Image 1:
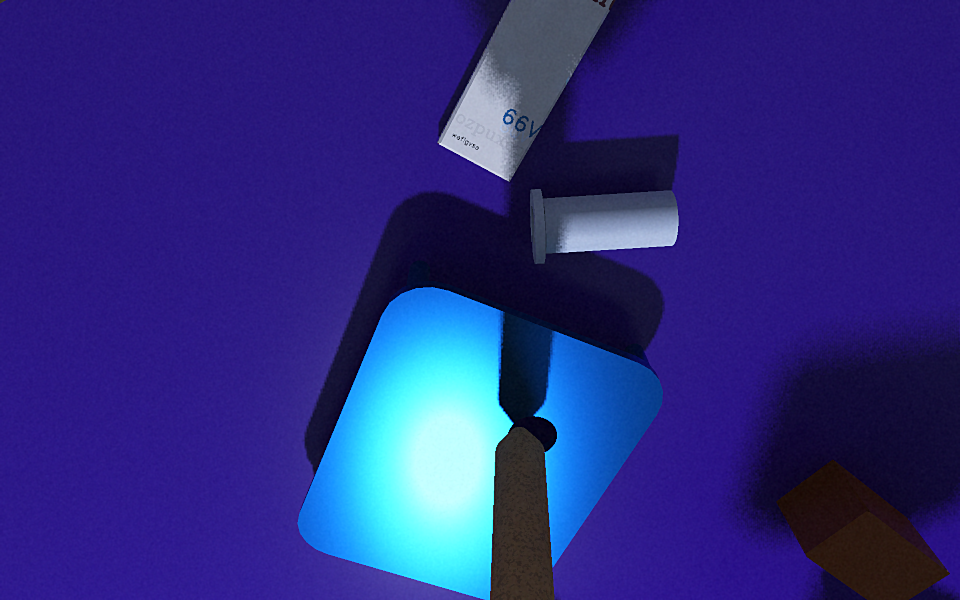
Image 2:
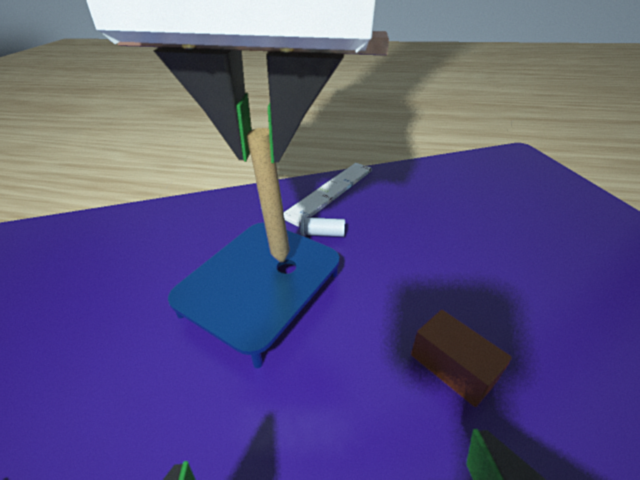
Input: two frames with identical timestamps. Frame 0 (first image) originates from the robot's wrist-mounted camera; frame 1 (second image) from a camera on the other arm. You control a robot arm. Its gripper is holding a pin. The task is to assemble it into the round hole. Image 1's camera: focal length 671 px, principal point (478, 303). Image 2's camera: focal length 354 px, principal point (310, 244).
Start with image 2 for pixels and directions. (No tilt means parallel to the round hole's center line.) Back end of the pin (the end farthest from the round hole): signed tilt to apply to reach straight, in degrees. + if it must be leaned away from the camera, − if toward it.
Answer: -2°

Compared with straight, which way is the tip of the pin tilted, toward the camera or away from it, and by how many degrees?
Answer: Toward the camera, 2°

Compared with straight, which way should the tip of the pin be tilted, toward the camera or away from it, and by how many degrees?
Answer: Away from the camera, 2°

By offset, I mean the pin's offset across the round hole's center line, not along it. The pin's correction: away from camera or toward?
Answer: Toward the camera.

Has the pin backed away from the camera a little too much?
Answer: Yes

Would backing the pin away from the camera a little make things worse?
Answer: Yes

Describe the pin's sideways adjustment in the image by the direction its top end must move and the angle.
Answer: Right, 3°

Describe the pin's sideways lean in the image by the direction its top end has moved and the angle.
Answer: Left, 3°

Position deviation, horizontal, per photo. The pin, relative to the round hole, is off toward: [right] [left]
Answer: Left
